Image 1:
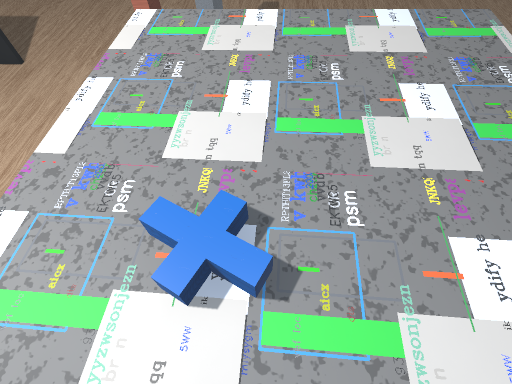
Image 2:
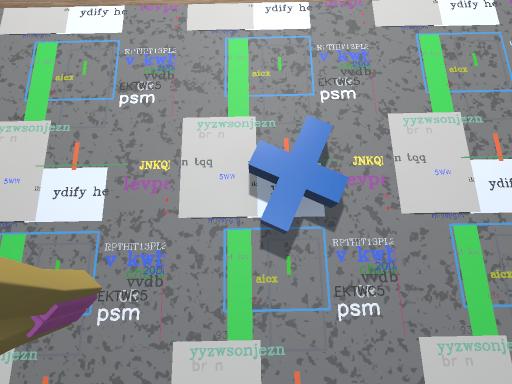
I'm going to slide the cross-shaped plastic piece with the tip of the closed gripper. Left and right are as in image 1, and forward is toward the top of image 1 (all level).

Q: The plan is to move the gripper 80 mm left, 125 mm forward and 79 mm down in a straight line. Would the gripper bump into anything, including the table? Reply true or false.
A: false
